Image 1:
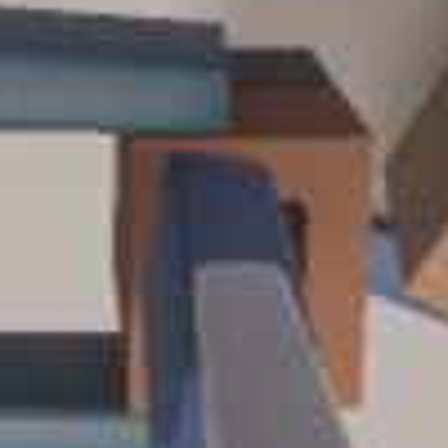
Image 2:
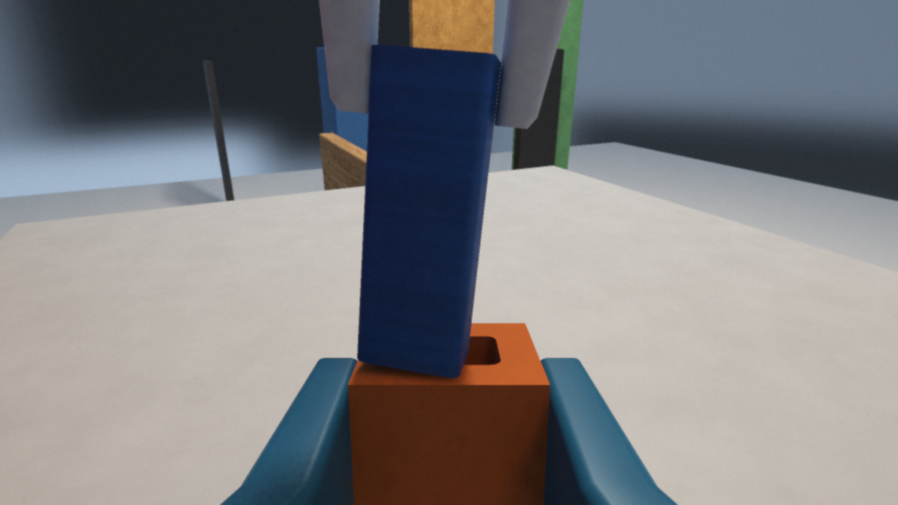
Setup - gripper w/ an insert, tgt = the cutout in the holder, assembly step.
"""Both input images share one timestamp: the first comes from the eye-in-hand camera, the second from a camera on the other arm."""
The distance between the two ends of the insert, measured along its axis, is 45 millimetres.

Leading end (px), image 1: [206, 232]
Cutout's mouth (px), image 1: [249, 279]
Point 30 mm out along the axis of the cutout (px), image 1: [292, 399]
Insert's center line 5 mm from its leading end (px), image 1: [209, 253]
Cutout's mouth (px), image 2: [448, 349]
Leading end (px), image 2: [414, 353]
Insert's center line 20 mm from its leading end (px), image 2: [424, 231]
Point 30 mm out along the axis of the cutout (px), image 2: [448, 169]
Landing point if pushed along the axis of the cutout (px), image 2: [414, 362]
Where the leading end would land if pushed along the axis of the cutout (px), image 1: [204, 228]
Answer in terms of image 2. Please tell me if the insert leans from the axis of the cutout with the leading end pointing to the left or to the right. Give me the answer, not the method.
Left
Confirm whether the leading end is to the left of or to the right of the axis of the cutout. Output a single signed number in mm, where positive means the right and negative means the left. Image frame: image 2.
-5.6
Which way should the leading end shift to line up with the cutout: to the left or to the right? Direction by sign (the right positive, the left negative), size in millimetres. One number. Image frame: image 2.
5.6
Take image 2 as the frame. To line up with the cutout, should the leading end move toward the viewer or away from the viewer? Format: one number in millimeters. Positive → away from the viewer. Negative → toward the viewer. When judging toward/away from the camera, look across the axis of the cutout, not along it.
4.5
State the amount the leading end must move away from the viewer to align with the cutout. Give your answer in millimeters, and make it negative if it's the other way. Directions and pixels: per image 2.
4.5
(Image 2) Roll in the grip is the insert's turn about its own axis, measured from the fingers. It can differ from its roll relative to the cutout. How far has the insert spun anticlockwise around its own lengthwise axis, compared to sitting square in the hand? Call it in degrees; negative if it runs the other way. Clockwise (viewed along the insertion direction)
-11
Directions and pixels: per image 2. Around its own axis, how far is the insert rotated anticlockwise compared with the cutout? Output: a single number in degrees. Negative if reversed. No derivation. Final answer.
-11
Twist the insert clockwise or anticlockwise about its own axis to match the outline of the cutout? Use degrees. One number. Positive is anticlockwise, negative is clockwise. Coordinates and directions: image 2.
11
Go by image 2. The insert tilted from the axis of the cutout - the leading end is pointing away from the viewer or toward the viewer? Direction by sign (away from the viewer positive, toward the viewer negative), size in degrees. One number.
2
